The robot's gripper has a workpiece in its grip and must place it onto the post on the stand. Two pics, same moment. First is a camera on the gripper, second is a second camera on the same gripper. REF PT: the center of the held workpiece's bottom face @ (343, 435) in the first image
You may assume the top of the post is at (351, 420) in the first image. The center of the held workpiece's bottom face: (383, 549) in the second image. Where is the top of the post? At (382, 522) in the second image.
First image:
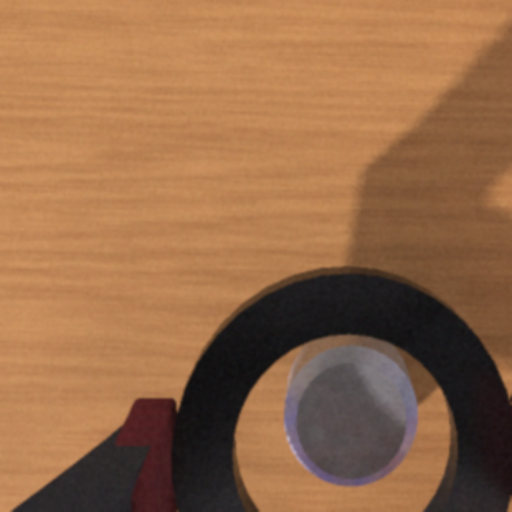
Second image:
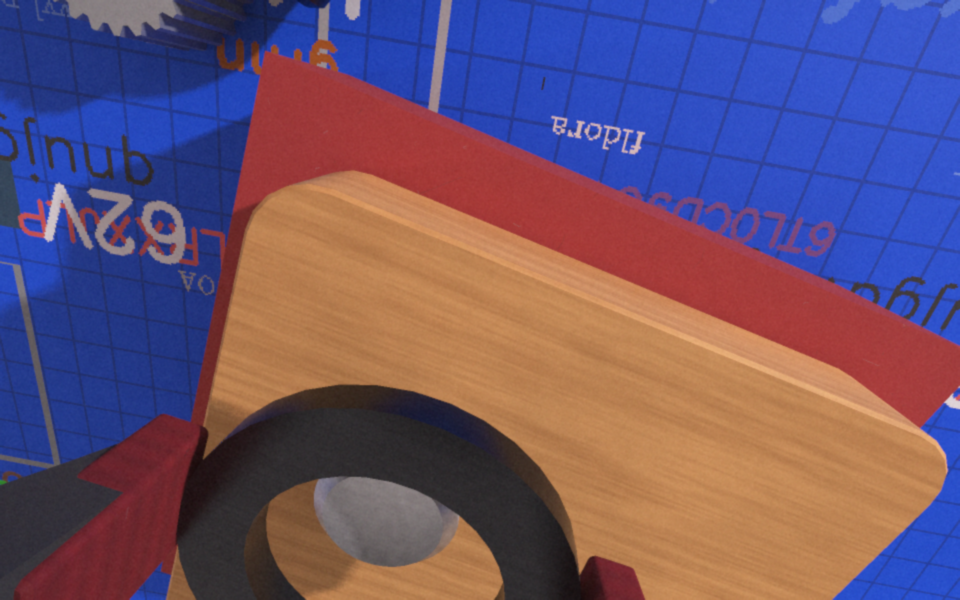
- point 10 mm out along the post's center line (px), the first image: (353, 449)
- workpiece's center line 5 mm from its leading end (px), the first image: (346, 451)
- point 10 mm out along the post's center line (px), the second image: (360, 589)
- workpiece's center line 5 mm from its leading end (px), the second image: (371, 584)
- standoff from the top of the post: 0.004 m
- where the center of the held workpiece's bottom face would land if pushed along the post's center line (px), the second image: (391, 522)
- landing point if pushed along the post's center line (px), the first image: (343, 423)

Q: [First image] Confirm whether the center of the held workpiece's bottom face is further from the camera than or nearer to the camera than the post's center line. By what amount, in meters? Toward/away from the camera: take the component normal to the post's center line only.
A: 0.000 m

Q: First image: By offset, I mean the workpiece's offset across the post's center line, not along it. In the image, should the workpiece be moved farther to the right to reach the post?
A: Yes

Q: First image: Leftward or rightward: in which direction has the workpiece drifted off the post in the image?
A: Leftward

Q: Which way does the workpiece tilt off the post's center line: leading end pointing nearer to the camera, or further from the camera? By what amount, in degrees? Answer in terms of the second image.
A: 1° further

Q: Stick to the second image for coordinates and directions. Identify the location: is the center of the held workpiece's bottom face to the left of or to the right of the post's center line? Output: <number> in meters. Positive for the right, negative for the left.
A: 0.001

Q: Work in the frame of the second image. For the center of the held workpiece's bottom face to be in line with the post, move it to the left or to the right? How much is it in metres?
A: 0.001 m left
